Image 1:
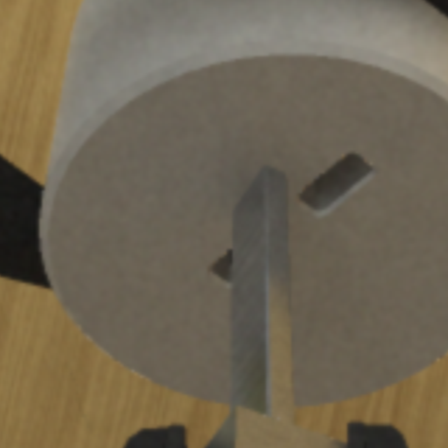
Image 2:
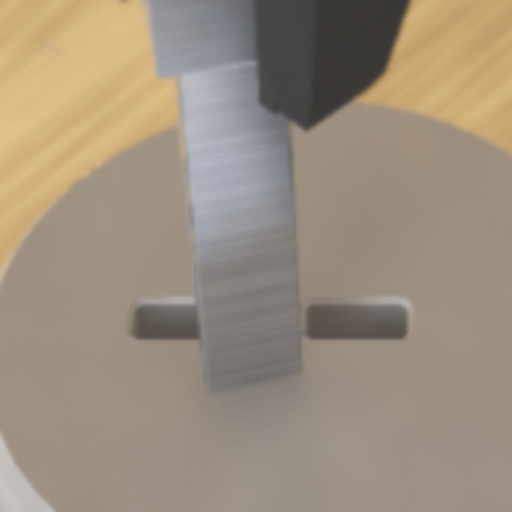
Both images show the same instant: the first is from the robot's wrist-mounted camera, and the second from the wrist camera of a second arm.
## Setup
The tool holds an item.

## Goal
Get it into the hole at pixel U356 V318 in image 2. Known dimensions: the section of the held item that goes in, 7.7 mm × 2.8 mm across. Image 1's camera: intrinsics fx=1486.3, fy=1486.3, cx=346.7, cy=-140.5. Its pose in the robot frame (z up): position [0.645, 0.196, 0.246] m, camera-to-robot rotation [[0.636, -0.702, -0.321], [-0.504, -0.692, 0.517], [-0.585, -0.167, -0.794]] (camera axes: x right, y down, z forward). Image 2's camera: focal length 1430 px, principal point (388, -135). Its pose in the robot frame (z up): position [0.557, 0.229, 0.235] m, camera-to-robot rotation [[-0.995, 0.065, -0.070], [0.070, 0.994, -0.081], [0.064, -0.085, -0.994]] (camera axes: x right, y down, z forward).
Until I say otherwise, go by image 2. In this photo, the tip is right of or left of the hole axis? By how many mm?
8.5 mm left
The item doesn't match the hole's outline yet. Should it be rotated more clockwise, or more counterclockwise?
It should be rotated more clockwise.
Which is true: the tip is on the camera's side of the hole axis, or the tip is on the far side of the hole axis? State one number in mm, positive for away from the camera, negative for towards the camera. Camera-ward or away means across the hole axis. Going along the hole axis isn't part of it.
-4.9
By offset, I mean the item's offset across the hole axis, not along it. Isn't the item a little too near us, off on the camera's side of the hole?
Yes
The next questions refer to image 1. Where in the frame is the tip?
(259, 191)
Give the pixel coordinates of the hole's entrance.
(245, 258)
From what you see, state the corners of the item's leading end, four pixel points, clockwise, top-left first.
(264, 162), (287, 171), (253, 220), (230, 211)
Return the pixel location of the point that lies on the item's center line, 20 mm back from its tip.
(260, 332)
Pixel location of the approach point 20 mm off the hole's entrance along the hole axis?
(245, 402)
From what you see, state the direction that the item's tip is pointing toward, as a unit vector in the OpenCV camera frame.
[-0.06, -0.48, 0.87]
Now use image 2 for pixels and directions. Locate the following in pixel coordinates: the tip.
(252, 372)
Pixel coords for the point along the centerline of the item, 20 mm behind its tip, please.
(239, 182)
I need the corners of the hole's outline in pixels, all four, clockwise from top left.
(305, 300), (407, 300), (408, 335), (302, 335)
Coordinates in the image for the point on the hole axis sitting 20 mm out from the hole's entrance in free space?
(352, 132)
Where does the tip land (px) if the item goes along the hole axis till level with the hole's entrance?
(252, 373)
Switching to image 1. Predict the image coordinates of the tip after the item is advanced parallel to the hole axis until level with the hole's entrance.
(259, 190)
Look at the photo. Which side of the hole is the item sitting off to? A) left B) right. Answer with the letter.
B
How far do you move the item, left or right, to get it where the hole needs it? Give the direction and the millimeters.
1.5 mm left
